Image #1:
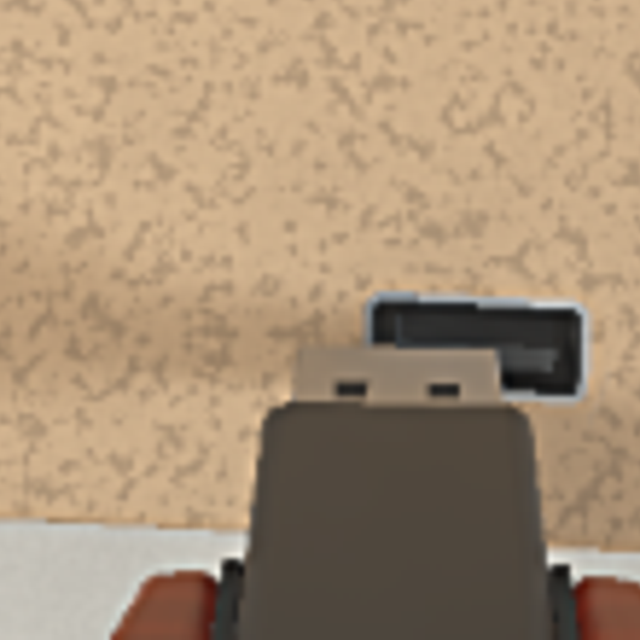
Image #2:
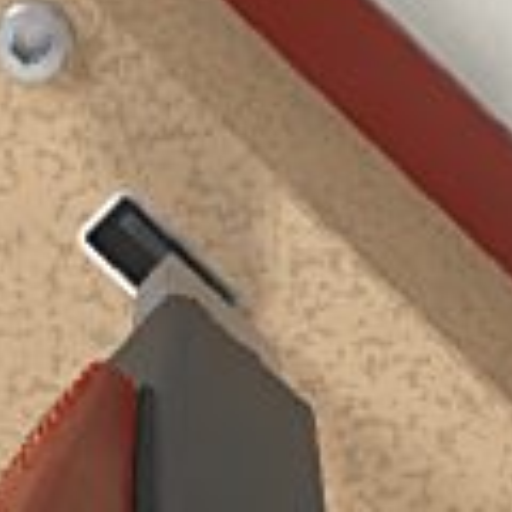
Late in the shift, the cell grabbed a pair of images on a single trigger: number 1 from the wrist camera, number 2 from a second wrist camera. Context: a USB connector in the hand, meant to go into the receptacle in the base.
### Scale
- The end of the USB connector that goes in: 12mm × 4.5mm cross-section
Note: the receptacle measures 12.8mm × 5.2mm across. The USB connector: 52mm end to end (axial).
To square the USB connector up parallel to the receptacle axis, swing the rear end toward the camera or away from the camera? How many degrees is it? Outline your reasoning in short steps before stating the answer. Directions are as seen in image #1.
If it were straight, the USB connector would be seen about 24° from end-on
It's seen about 25° from end-on
Its rear end leans 25 - 24 = 1° away from the camera, so its tip points toward the camera
Final answer: 1° toward
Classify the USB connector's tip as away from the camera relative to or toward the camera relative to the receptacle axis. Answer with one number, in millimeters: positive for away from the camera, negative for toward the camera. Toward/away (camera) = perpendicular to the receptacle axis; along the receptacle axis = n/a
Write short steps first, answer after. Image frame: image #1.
Image #1: tip at (397, 383), receptacle at (476, 347)
Image #2: tip at (207, 320), receptacle at (158, 269)
Let g be the gap along the axis, d the offset away from image #1's camera, and s the offset to the right in image #1
s ≈ -4.8 mm
In image #1 it looks 1.7 mm out along the axis: 0.4 g + 0.92 d + 0.03 s = 1.7
In image #2 it looks 3.5 mm out along the axis: 0.41 g - 0.74 d - 0.53 s = 3.5
Solving: g = 3.3 mm, d = 0.6 mm
Final answer: 0.6
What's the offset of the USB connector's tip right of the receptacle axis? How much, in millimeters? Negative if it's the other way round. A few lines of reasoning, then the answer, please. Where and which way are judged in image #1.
Tip at (397, 383), receptacle at (476, 347)
Gap along the axis ≈ 3.4 mm
Pushed straight in, it lands at (397, 358)
Its miss has a component of 79.0 px left
Scale that way ≈ 16.48 px/mm
Offset = 79.0 / 16.48 = 4.8 mm
Final answer: -4.8
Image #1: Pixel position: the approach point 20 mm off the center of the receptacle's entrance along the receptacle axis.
(486, 513)
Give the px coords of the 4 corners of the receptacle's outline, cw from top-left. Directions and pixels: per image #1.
(373, 298), (583, 309), (579, 396), (369, 385)
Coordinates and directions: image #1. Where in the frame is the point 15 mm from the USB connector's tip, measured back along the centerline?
(396, 514)
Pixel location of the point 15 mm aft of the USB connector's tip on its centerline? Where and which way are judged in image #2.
(206, 415)
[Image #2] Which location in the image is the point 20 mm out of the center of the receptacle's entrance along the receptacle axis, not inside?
(149, 392)
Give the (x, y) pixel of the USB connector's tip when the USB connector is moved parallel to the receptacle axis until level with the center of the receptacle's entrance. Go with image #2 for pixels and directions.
(207, 301)
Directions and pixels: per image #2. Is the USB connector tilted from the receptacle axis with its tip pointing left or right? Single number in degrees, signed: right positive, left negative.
0
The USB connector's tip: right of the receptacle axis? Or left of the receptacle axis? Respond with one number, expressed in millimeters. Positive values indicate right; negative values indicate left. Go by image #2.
4.2
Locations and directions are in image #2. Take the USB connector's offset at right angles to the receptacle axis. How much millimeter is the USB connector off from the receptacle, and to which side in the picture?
4.2 mm to the right
